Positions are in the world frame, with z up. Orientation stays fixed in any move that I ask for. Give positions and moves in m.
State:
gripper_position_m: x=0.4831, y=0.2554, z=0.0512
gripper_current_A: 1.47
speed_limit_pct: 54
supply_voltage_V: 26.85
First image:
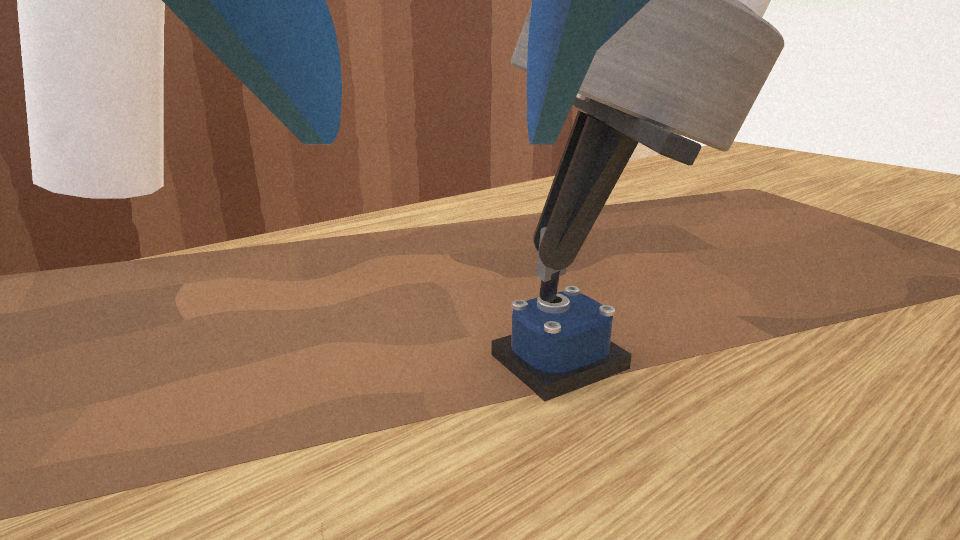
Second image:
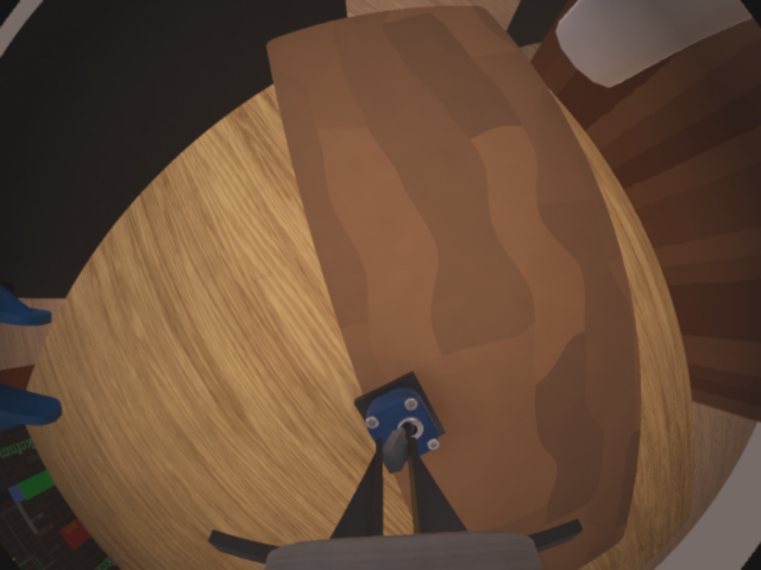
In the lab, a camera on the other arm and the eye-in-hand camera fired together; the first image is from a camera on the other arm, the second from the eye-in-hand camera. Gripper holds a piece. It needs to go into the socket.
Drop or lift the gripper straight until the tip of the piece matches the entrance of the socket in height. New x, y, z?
x=0.4831, y=0.2554, z=0.0489
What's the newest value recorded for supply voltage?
26.85 V
